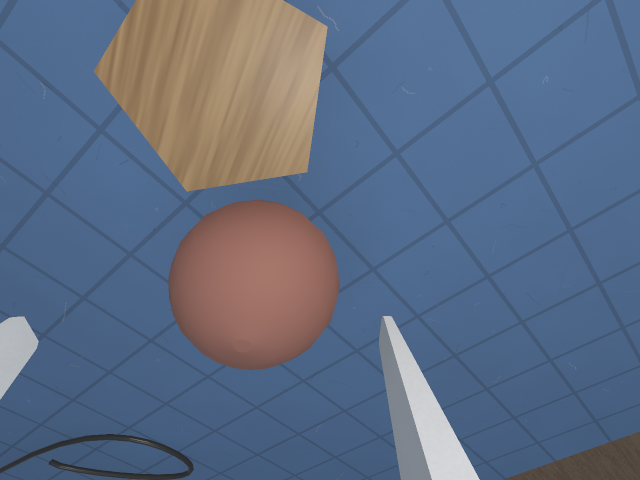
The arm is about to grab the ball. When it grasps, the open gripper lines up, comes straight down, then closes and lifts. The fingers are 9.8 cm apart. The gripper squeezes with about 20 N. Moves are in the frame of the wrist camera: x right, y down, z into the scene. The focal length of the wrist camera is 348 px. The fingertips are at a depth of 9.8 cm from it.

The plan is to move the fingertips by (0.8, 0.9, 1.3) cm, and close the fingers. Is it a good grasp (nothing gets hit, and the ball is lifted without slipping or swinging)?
No

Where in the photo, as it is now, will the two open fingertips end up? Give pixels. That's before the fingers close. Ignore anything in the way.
(91, 345) and (398, 344)

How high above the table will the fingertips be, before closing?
6.5 cm
